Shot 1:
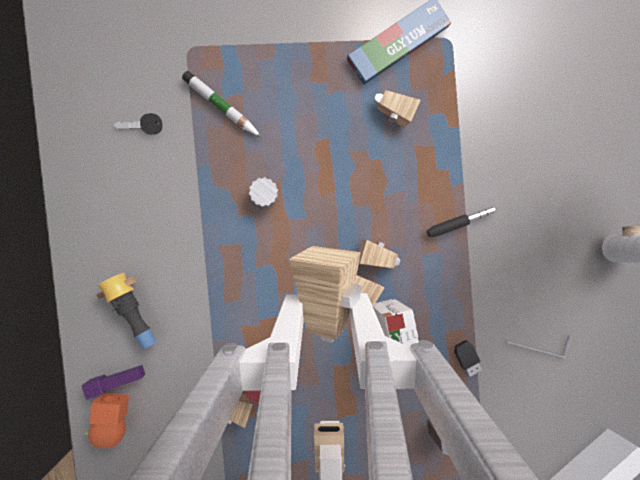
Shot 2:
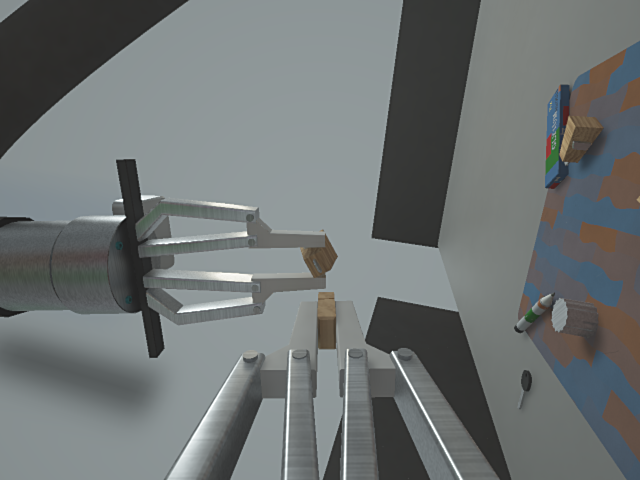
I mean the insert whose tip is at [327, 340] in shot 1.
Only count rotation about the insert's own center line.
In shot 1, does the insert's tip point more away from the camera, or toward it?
Away
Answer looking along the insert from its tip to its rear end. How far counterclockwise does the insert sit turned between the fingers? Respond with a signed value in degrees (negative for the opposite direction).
27
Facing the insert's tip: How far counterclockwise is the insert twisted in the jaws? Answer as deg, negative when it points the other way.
27
